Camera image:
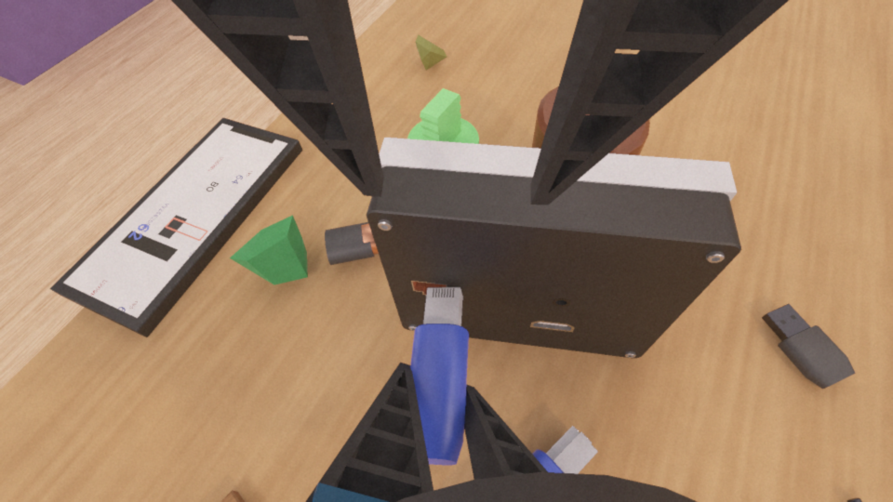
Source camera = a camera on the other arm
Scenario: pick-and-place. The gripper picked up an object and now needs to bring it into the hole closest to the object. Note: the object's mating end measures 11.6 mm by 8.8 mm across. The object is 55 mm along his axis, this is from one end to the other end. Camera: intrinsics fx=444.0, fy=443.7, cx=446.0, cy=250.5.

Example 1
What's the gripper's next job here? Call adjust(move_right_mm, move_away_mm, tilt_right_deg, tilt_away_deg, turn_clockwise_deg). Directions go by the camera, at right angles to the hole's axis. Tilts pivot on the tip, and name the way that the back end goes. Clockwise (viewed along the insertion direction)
adjust(-5.7, 1.7, -4, 1, 6)

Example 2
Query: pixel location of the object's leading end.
(445, 291)

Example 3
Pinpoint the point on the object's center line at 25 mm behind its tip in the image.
(439, 360)

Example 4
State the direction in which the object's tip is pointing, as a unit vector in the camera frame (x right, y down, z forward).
[0.07, -0.84, 0.54]

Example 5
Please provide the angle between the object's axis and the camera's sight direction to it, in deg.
62

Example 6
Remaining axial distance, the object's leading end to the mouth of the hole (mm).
1.3 mm

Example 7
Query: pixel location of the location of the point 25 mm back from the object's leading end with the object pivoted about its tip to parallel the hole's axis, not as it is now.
(433, 360)

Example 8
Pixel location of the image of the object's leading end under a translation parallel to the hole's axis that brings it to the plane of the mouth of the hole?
(445, 288)
